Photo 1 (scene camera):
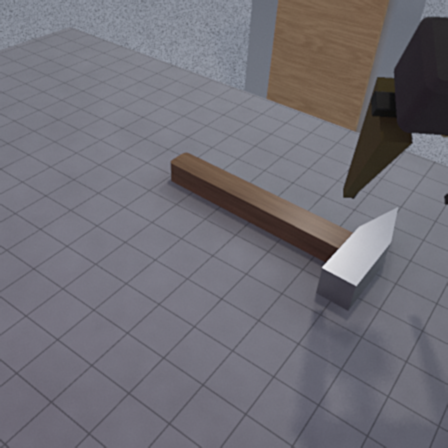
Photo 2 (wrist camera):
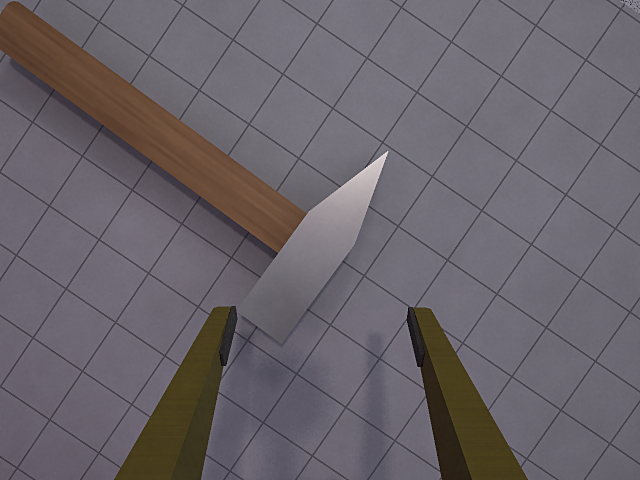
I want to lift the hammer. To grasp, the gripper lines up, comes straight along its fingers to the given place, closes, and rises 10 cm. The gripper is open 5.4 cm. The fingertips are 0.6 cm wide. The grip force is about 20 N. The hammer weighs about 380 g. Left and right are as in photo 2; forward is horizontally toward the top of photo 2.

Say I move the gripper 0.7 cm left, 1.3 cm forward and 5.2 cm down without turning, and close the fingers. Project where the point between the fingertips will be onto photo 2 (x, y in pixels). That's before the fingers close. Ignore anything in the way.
(306, 260)

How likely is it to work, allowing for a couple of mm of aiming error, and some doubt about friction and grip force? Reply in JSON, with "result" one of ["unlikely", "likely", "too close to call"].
{"result": "unlikely"}

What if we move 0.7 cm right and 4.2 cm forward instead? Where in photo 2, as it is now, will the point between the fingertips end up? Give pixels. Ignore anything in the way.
(344, 178)

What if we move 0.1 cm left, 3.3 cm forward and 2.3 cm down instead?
(320, 211)
